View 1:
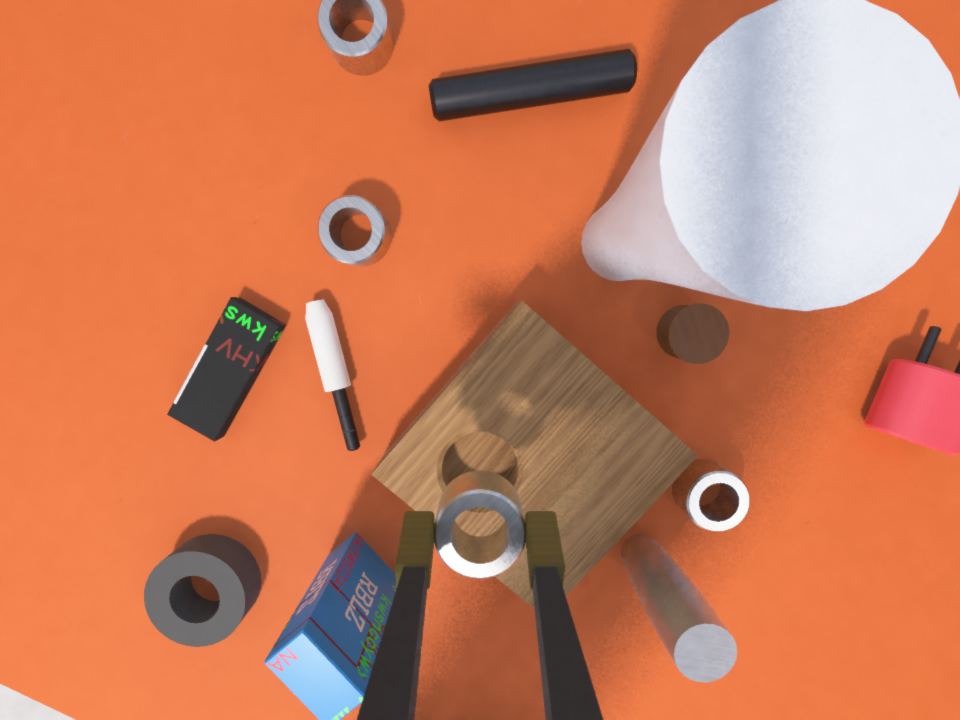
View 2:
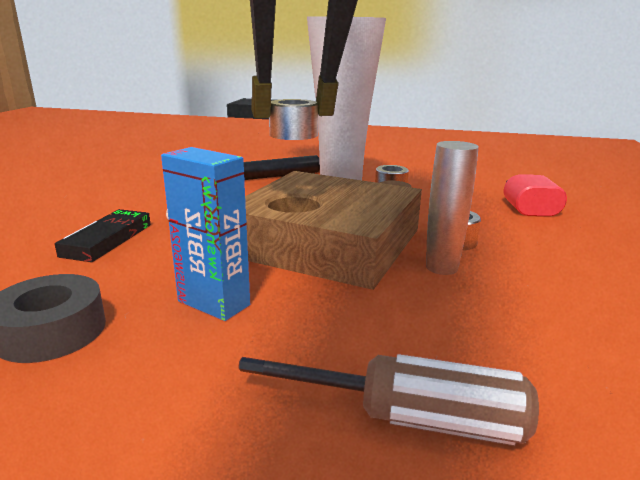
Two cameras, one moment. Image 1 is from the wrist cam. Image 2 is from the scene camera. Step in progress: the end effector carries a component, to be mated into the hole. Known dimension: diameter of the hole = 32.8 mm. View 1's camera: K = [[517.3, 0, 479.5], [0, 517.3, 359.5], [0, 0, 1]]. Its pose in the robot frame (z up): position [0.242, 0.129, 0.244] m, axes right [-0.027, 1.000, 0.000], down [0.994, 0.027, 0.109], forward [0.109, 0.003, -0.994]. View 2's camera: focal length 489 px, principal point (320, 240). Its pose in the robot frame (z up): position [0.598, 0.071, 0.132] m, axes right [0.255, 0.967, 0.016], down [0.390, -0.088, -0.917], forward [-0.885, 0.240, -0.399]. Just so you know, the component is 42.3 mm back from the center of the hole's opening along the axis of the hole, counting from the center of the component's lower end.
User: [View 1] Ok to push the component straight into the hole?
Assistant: Yes. It's lined up and straight, so guide it straight in.
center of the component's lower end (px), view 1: (480, 511)
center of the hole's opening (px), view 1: (480, 471)
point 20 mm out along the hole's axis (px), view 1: (480, 487)
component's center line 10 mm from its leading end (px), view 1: (480, 523)
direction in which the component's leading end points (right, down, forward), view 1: [0.00, -0.11, 0.99]
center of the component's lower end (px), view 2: (293, 135)
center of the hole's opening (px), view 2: (294, 202)
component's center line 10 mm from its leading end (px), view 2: (293, 117)
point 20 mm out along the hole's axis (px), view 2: (294, 171)
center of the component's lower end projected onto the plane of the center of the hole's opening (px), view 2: (294, 202)
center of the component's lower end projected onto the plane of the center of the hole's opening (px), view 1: (479, 471)

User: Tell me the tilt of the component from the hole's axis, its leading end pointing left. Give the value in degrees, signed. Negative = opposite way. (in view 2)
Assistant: 0

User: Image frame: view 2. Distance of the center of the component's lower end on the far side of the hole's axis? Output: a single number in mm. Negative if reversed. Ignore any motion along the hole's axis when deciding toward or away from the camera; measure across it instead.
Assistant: 0
